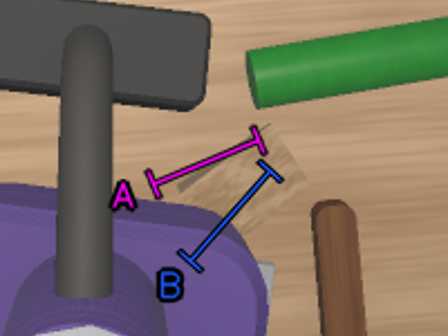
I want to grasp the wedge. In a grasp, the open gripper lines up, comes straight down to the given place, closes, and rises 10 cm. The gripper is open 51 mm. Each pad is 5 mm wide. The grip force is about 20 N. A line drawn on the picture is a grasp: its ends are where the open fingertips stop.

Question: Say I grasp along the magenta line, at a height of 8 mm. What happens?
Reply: It slips out as the fingers close.
